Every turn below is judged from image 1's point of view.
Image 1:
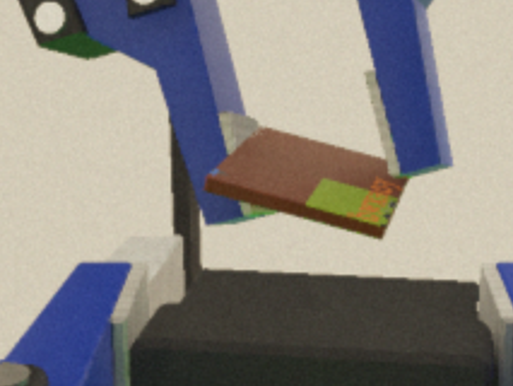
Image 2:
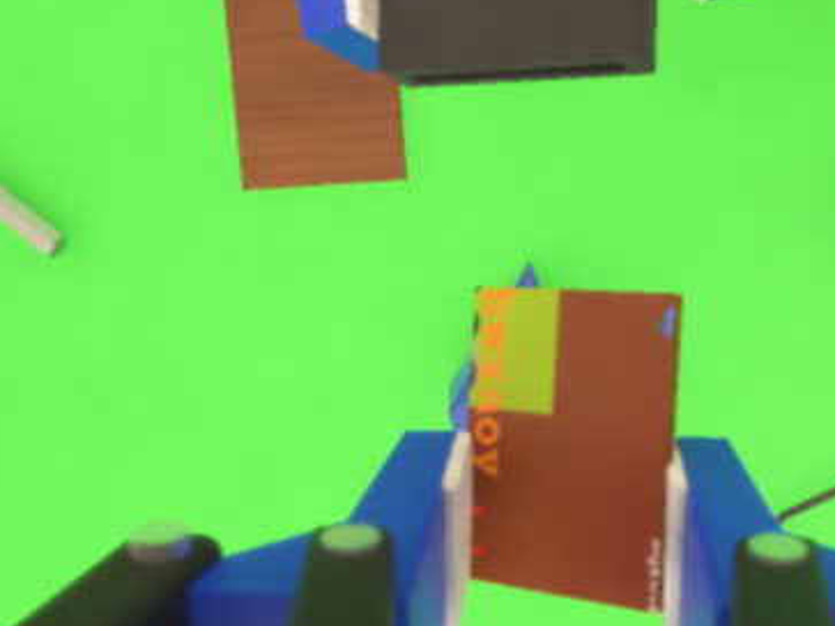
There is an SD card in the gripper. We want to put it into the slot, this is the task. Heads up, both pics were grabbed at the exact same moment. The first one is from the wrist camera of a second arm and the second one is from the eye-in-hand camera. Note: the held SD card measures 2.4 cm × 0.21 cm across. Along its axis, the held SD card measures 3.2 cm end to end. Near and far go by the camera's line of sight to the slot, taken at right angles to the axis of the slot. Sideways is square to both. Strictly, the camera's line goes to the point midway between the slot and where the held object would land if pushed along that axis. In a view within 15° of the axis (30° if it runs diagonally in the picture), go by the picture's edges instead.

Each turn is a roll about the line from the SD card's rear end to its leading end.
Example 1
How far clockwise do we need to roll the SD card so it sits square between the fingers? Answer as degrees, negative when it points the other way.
-30
